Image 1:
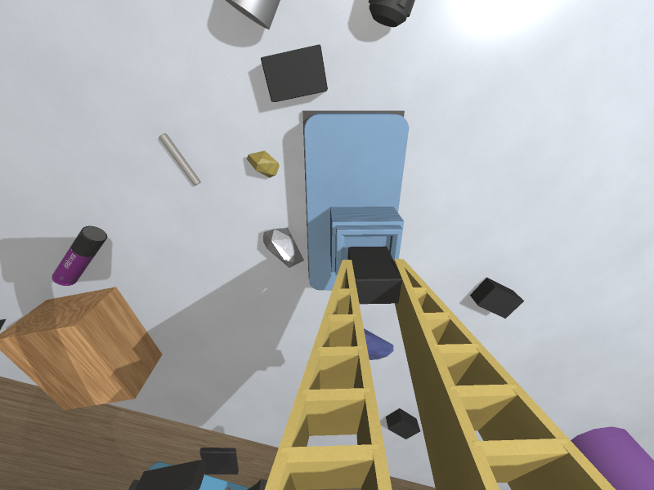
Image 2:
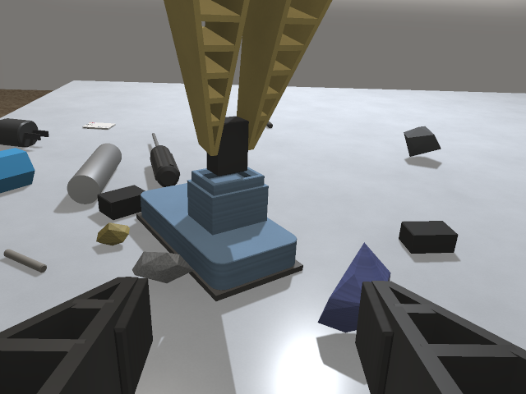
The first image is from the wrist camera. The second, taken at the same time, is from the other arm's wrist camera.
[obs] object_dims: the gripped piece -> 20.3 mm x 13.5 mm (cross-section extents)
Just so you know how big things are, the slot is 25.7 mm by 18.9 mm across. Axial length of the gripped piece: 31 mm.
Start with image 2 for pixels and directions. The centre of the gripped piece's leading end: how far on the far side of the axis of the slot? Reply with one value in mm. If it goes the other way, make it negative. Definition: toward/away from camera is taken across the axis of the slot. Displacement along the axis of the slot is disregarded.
-1
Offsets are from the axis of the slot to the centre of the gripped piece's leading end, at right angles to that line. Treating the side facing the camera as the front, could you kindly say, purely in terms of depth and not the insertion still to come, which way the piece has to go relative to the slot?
Toward the back
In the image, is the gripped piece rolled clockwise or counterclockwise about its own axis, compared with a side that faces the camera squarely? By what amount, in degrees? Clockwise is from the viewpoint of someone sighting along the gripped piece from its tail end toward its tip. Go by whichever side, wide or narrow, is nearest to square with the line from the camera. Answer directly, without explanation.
counterclockwise, 31°
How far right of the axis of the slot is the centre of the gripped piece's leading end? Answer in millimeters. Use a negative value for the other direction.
0
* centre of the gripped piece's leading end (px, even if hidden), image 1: (366, 257)
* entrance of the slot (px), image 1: (368, 253)
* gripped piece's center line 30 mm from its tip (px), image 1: (377, 291)
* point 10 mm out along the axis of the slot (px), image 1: (371, 263)
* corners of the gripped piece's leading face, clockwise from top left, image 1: (349, 247), (385, 246), (383, 266), (348, 267)
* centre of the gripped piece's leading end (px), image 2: (227, 170)
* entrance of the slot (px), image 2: (227, 173)
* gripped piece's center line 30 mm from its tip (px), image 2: (227, 121)
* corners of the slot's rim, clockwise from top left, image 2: (201, 171), (237, 165), (254, 174), (216, 181)
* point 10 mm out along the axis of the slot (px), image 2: (228, 157)
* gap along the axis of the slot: 2 mm
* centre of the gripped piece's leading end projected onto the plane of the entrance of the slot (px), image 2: (227, 173)
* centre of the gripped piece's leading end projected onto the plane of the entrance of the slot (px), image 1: (365, 255)
